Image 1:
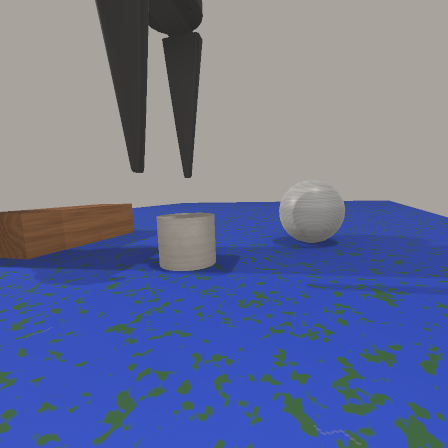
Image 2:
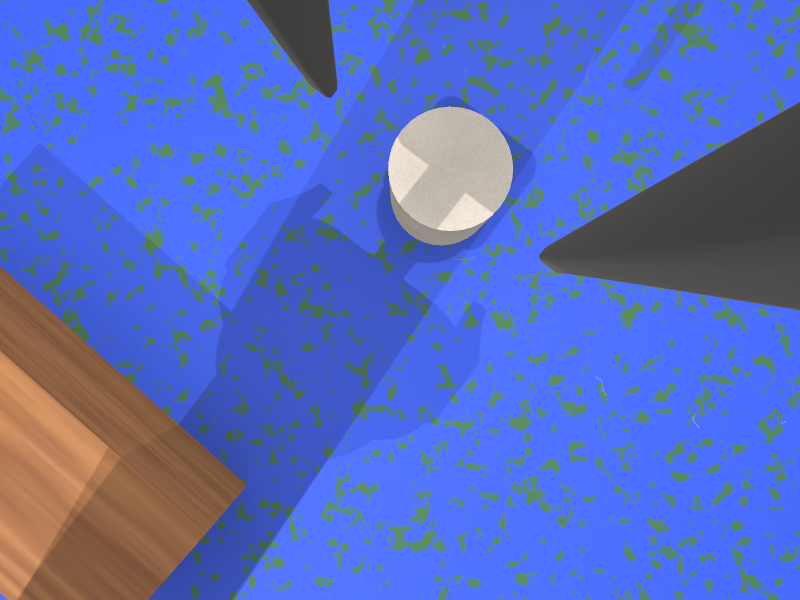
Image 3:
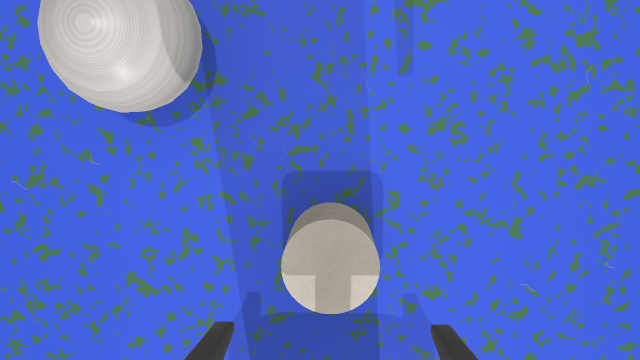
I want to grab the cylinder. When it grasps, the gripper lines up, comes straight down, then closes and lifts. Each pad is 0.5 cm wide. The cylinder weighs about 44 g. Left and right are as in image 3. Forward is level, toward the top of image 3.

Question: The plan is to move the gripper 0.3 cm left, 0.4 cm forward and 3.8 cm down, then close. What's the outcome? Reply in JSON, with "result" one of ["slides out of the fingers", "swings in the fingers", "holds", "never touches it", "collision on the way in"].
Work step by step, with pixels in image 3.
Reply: Open fingertips: [246, 276] and [404, 278]
Their height above the table: 2.7 cm
Way in: clear.
The fingers overlap it by 0.9 cm from their tips.
Width at the pads: 3.9 cm
Once gripped, the pads press on it about 15° from head-on.
Weight: about 44 g
Center of mass: [330, 254], 0.8 cm horizontally from the middle of where it's gripped
The pads can hold that.
Answer: {"result": "holds"}
